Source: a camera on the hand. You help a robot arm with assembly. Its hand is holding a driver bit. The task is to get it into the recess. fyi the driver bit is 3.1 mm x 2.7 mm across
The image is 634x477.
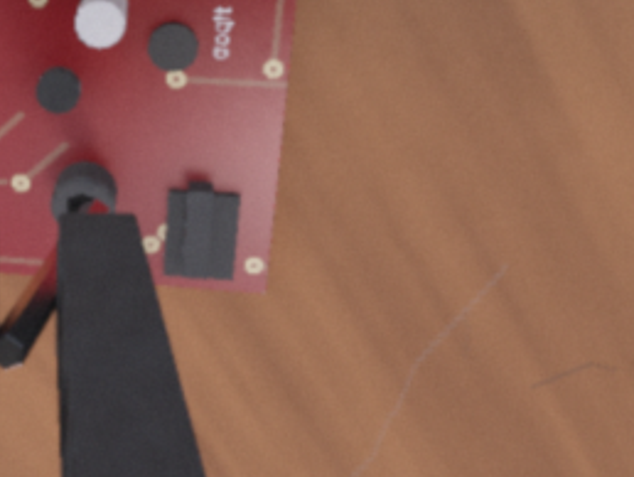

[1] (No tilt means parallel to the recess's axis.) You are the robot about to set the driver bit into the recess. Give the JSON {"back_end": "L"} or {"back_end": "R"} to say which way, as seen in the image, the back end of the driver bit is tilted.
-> {"back_end": "L"}
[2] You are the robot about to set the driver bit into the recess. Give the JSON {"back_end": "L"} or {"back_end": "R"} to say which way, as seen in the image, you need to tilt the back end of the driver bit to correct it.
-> {"back_end": "R"}
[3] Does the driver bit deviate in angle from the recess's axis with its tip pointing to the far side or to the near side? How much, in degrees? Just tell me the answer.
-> far side, 5°
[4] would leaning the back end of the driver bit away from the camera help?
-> yes
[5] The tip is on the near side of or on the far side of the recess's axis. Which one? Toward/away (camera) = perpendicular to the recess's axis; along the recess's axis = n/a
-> near side
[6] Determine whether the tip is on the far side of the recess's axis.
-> no
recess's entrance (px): (82, 208)
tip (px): (96, 212)
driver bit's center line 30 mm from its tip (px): (14, 339)
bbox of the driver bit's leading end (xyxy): [83, 198, 109, 225]
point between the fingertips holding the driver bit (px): (27, 281)
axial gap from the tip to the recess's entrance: 4.1 mm
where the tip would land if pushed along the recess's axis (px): (99, 195)
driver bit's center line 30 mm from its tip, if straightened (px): (66, 382)
